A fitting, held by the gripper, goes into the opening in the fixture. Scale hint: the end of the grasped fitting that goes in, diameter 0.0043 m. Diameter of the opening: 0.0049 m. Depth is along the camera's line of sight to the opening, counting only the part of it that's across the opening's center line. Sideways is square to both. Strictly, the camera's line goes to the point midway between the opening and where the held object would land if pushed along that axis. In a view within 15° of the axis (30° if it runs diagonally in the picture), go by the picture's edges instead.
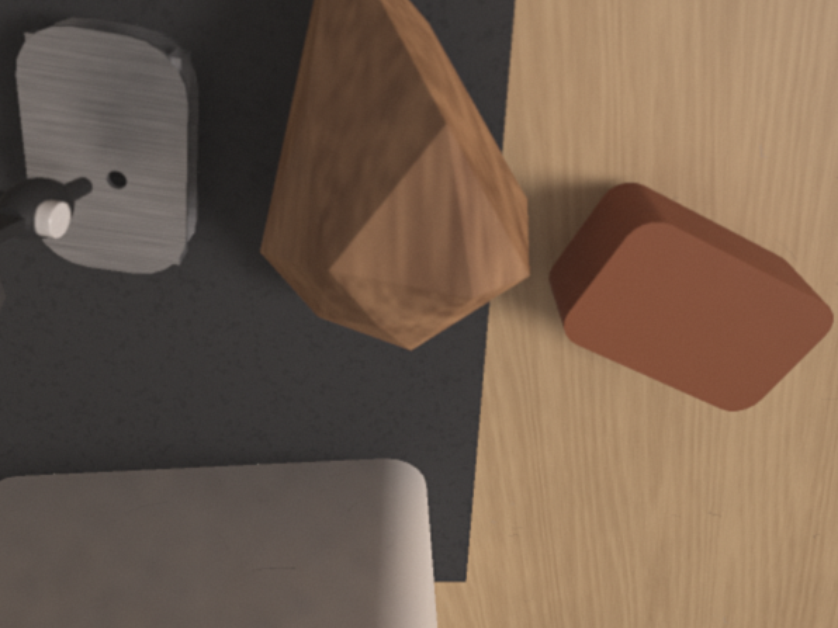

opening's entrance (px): [116, 180]
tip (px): [84, 185]
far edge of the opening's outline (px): [110, 186]
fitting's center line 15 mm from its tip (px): [44, 204]
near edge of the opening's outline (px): [122, 173]
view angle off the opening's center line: 33 deg
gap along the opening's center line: 8.8 mm
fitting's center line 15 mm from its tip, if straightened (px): [54, 215]
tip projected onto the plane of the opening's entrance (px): [99, 170]
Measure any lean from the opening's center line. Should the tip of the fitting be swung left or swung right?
It should be swung left.
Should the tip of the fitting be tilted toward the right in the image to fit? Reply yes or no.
no
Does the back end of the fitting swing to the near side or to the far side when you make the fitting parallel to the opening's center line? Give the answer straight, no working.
far side
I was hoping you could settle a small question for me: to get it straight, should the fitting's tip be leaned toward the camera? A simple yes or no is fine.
Yes
